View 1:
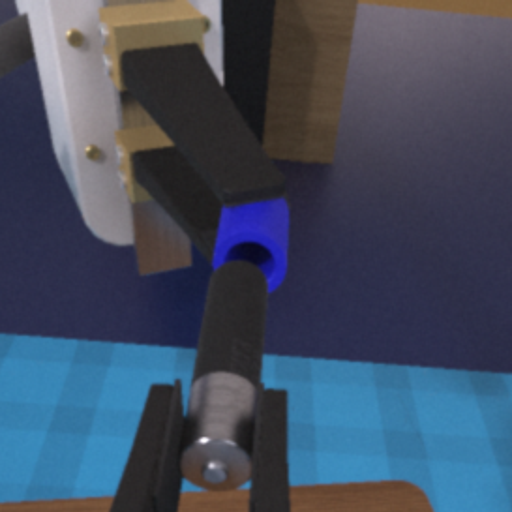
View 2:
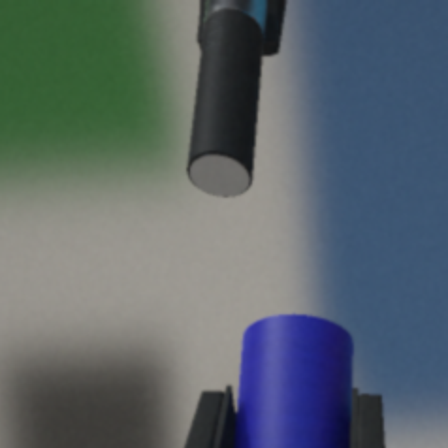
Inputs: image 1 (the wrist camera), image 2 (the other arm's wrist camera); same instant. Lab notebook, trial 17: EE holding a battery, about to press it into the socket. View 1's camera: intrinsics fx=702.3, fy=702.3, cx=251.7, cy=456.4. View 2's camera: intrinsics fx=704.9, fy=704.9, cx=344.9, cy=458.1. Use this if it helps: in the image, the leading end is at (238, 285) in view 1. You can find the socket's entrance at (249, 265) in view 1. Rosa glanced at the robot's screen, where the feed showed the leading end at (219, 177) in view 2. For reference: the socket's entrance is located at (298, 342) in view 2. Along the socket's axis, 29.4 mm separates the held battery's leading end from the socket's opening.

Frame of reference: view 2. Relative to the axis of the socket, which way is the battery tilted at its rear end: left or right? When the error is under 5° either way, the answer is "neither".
neither
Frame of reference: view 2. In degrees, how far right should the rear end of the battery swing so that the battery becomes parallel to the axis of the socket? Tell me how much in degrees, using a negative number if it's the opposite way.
0.0
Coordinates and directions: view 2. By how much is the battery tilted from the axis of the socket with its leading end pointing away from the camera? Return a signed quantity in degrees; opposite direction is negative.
0.0
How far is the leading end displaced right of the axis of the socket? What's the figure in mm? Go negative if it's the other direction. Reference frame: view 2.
-13.8
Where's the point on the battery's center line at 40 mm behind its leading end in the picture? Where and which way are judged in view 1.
(218, 446)
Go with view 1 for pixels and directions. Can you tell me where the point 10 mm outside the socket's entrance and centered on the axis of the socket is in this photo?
(246, 291)
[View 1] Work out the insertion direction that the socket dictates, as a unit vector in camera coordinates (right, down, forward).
[0.06, -0.73, 0.68]
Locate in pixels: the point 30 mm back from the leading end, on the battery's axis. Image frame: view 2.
(233, 36)
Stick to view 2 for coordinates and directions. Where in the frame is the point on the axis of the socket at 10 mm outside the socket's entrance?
(301, 283)
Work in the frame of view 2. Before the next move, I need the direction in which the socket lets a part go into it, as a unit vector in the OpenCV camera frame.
[-0.02, 0.94, -0.33]
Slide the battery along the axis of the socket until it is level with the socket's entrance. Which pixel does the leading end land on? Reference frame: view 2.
(203, 340)
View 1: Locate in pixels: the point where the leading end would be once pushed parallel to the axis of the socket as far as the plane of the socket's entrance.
(249, 205)
